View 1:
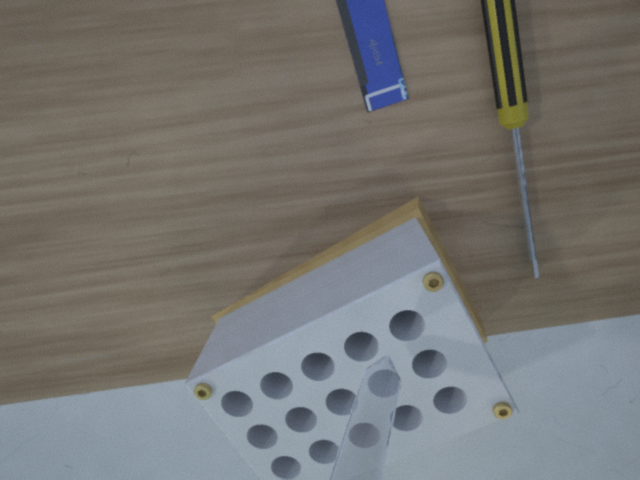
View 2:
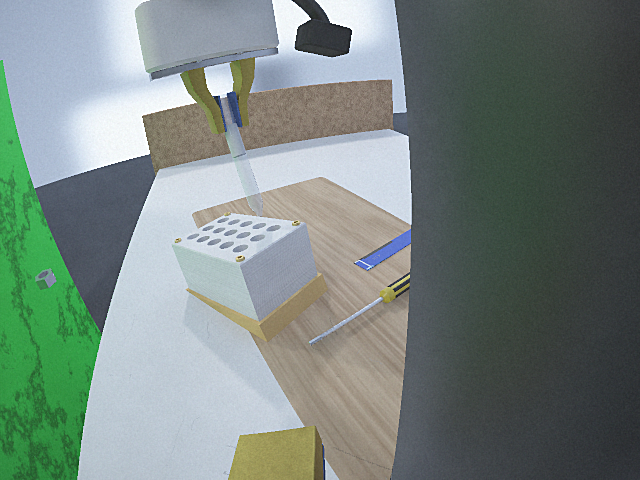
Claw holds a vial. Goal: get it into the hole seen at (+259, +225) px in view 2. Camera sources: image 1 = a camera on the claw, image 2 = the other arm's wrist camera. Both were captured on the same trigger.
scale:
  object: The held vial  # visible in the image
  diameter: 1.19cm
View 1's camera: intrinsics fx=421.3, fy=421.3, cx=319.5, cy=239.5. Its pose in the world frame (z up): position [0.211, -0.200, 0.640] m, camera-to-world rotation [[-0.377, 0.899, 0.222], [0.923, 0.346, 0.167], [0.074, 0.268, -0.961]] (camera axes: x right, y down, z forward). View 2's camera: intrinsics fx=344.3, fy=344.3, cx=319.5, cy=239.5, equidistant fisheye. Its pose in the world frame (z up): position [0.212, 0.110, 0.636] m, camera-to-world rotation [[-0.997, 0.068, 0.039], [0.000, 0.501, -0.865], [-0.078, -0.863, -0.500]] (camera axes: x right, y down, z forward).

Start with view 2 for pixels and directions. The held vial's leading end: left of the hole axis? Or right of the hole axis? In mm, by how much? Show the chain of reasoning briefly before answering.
Tip at x=260, y=216, hole at x=259, y=225
Gap along the axis ≈ 10.4 mm
Pushed straight in, it lands at x=263, y=227
Its miss has a component of 3.9 px right
Scale that way ≈ 1.18 px/mm
Offset = 3.9 / 1.18 = 3.3 mm
So: 3.3 mm right
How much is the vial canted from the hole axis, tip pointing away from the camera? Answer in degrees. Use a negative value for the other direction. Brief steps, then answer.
If it were straight, the vial would be seen about 71° from end-on
It's seen about 86° from end-on
Its tail end leans 86 - 71 = 15° farther from the camera, so its tip points closer to the camera
So: -15
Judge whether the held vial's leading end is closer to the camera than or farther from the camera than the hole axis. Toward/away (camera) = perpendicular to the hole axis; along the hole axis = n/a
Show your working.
View 2: tip at x=260, y=216, hole at x=259, y=225
View 1: tip at x=387, y=359, hole at x=361, y=346
Let g be the gap along the axis, d the offset away from view 2's camera, and s the offset to the right in view 2
s ≈ 3.3 mm
In view 2 it looks 7.1 mm out along the axis: 0.94 g + 0.34 d = 7.1
In view 1 it looks 8.2 mm across the axis (right is positive): -0.98 d + 0.22 s = 8.2
Solving: g = 10.3 mm, d = -7.6 mm
So: closer
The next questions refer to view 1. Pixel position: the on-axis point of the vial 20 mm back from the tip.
x=376, y=400
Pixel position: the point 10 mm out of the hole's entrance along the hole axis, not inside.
x=362, y=363
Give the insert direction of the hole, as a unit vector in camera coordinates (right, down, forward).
[0.05, -0.33, 0.94]
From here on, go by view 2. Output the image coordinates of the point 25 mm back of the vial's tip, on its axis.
x=250, y=187
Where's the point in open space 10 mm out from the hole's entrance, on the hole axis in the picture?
x=256, y=215
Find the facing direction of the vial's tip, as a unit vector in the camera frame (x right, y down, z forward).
[0.31, 0.93, 0.19]
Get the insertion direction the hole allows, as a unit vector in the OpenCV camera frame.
[0.19, 0.89, 0.42]
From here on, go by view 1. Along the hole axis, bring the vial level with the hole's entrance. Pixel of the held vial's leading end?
x=384, y=341
